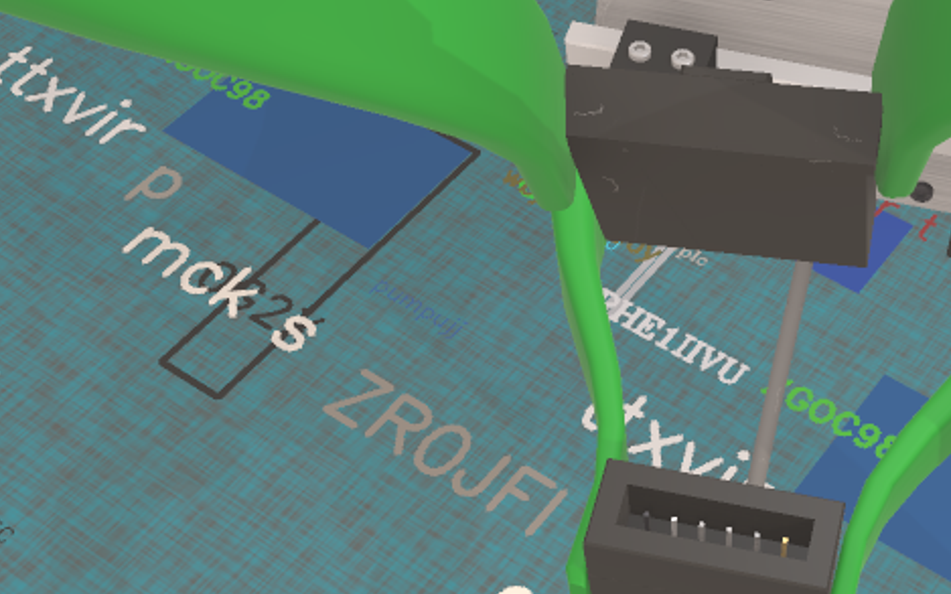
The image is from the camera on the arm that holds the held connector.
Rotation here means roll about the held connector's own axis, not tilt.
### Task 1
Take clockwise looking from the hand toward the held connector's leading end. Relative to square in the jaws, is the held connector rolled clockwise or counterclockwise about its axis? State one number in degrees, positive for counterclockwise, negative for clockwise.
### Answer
-10.8
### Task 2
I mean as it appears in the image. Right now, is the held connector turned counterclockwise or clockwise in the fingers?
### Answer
clockwise
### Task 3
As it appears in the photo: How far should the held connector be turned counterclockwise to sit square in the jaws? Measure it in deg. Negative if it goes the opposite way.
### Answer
10.8
